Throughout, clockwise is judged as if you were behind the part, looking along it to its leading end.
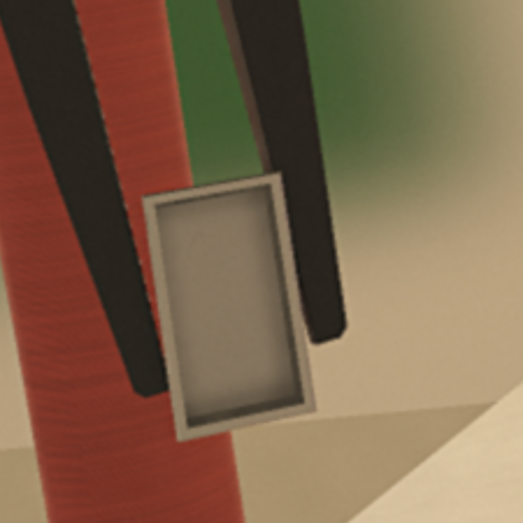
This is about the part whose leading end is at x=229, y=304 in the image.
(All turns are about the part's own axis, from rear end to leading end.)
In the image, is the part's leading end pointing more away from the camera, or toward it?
Toward
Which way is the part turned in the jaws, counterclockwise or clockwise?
Counterclockwise
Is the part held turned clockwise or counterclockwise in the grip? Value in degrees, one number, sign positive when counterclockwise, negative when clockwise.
5.7
